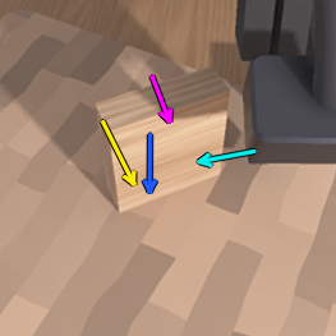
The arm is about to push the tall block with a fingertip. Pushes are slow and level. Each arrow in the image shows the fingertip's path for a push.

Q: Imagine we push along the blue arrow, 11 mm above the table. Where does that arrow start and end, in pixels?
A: From (150, 134) to (149, 191)

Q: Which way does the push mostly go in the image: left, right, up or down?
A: down

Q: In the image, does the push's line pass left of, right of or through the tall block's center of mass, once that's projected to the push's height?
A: Left of it

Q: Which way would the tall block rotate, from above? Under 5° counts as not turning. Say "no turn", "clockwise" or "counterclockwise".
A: counterclockwise
